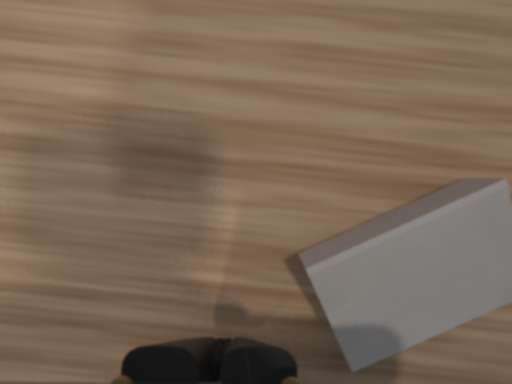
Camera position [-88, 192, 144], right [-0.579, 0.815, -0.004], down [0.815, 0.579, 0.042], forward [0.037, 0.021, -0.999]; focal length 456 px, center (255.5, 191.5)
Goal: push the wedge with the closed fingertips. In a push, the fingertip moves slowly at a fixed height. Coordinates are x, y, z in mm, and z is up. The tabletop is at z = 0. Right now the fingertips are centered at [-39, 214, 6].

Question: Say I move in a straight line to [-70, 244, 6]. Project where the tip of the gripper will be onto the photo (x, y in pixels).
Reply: [362, 318]

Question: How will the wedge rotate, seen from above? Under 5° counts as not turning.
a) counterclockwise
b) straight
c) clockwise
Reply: a

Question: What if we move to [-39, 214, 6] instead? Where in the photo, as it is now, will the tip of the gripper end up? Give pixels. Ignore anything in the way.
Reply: [225, 345]

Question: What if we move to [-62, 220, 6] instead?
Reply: [283, 296]
